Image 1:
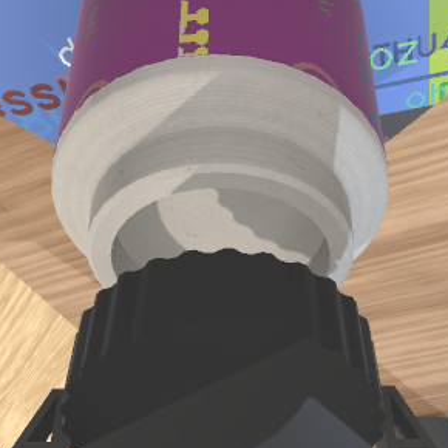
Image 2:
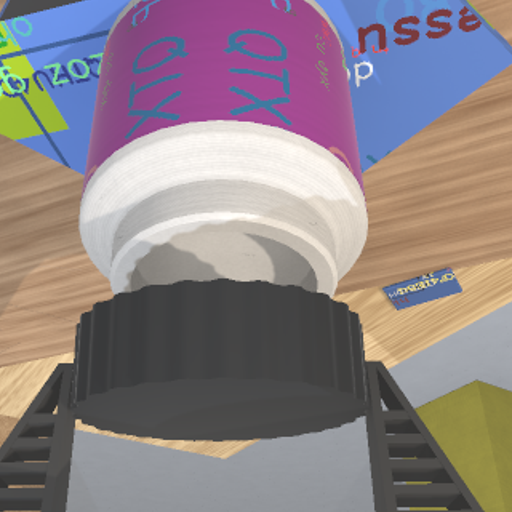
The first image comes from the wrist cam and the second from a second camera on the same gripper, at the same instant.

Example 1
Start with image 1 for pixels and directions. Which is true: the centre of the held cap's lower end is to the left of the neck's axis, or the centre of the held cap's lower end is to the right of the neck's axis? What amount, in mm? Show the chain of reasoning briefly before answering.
Leading end at [225, 362], neck at [221, 265]
Gap along the axis ≈ 17.2 mm
Pushed straight on, it lands at [225, 291]
Its miss has a component of 4.4 px to the right
Scale that way ≈ 4.86 px/mm
Offset = 4.4 / 4.86 = 0.9 mm
=> right, 0.9 mm
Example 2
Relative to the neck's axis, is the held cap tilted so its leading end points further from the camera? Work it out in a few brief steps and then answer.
Leading end at [225, 362]
10 mm back along its center line: [224, 402]
If it were straight, that would be at [224, 407]
The difference has a component of 4.3 px nearer to the camera
At about 2.31 px/mm, that's 4.3 / 2.31 = 1.9 mm
Its back end leans asin(1.9 / 10) = 11° that way, so its leading end points further from the camera
=> yes
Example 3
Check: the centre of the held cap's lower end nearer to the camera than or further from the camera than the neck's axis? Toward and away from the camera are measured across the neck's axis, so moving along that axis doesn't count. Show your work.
Image 1: leading end at [225, 362], neck at [221, 265]
Image 2: leading end at [220, 336], neck at [224, 290]
Let g be the gap along the axis, d the offset away from image 1's camera, and s the offset to the right in image 1
s ≈ 0.9 mm
In image 1 it looks 19.0 mm out along the axis: 0.79 g + 0.61 d = 19.0
In image 2 it looks 9.4 mm out along the axis: 0.83 g - 0.56 d - 0.01 s = 9.4
Solving: g = 17.3 mm, d = 8.8 mm
=> further
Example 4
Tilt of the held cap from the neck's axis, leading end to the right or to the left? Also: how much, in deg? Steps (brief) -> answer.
Leading end at [225, 362]
10 mm back along its center line: [224, 402]
If it were straight, that would be at [224, 407]
The difference has a component of 0.7 px to the left
At about 5.25 px/mm, that's 0.7 / 5.25 = 0.1 mm
Its back end leans asin(0.1 / 10) = 1° that way, so its leading end points to the right
=> right, 1 degree
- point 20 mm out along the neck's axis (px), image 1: [220, 351]
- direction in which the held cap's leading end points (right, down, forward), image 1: [0.00, -0.76, 0.65]
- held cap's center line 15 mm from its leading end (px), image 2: [220, 406]
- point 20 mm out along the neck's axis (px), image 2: [224, 366]
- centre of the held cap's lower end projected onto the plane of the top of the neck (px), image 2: [220, 269]
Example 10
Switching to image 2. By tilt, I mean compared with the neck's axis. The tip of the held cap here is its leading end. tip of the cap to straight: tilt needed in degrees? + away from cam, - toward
+11°
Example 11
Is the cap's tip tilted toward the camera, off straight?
Yes.
